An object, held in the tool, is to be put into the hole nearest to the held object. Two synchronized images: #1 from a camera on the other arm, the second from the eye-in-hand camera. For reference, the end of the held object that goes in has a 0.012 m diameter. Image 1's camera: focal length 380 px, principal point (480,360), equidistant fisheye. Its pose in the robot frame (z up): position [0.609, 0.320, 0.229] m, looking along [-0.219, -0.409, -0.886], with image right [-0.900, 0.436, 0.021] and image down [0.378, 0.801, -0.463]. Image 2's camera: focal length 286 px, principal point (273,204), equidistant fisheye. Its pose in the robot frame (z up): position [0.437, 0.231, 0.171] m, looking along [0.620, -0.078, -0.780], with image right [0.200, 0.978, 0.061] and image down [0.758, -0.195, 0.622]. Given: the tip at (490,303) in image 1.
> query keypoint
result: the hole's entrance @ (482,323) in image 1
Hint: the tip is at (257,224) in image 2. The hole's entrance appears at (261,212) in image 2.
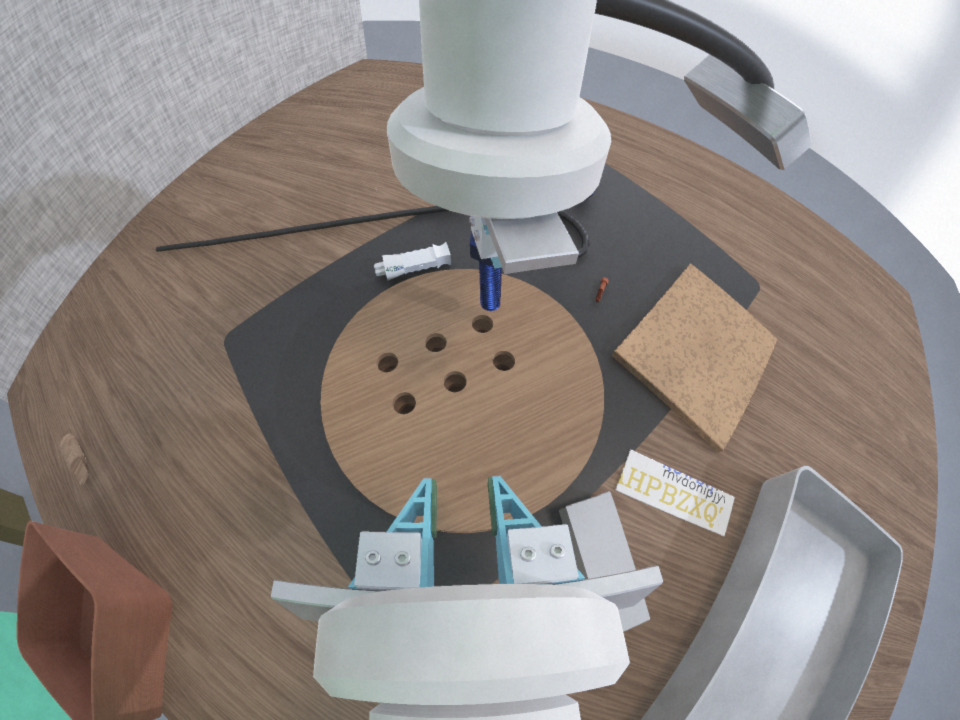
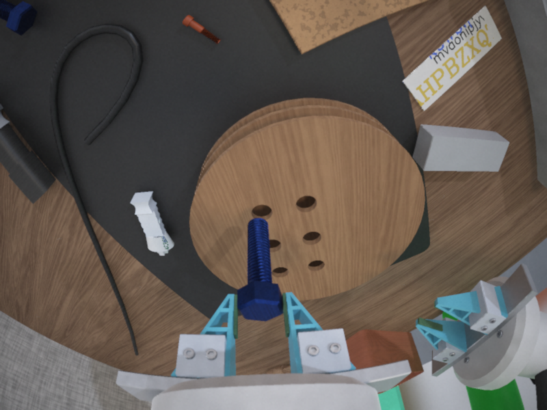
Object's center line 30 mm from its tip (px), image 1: (490,269)
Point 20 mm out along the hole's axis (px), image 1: (483,304)
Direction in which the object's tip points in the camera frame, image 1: [0.02, 0.46, 0.89]
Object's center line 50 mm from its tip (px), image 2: (260,302)
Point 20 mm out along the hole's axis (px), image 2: (263,235)
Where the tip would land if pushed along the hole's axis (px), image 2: (257,207)
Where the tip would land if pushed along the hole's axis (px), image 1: (489,318)
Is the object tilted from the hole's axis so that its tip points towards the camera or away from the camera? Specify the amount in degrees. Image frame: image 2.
Towards, 2°
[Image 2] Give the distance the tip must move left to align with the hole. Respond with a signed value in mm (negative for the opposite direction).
-2.6
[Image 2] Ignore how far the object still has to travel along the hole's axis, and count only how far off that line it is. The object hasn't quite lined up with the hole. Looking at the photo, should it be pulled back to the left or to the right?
It should be pulled back to the right.
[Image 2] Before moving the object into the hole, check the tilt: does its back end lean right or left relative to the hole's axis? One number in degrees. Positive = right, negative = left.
0
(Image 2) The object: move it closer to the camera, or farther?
Farther
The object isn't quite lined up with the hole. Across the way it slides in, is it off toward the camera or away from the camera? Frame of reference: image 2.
toward
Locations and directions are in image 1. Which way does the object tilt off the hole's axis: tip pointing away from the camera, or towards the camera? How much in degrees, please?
Away, 1°
